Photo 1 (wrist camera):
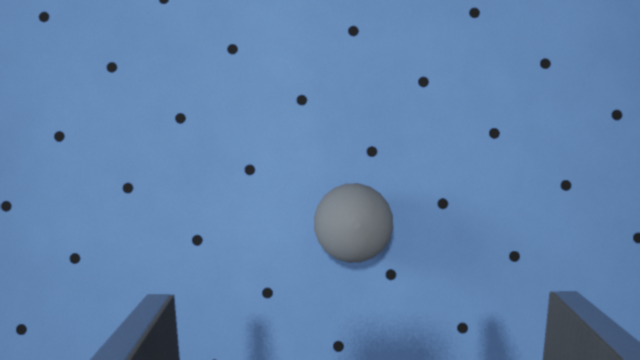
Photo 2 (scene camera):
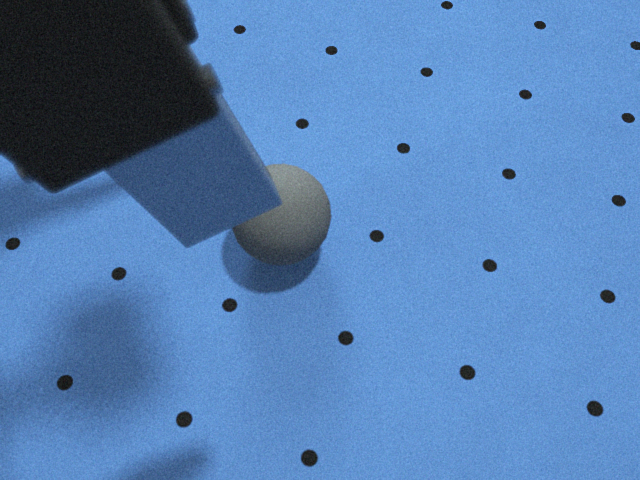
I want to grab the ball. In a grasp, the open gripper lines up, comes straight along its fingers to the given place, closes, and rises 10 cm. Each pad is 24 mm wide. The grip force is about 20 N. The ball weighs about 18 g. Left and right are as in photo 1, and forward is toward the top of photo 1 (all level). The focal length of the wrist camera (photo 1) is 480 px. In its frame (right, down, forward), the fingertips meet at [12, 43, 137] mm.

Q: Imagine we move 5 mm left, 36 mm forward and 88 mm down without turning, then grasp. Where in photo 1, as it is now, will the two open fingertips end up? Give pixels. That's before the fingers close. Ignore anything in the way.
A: [224, 204] and [447, 202]

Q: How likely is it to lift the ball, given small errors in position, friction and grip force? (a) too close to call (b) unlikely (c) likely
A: c

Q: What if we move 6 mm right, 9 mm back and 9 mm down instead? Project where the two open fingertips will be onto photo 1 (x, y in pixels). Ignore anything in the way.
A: [205, 353] and [551, 351]

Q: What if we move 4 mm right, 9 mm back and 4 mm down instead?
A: [195, 358] and [552, 356]
